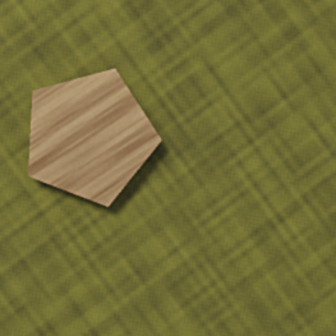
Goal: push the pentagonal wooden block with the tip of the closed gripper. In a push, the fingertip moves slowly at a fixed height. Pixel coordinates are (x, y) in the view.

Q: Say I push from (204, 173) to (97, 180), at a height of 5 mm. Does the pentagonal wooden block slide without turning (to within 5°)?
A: No

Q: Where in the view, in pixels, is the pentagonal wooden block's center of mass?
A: (89, 136)

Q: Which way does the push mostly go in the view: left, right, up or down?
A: left
